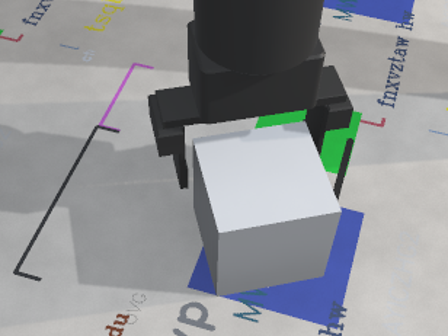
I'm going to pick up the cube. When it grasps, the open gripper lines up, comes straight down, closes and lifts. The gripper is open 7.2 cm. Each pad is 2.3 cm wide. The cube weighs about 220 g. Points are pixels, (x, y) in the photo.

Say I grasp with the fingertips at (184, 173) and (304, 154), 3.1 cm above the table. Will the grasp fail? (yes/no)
no
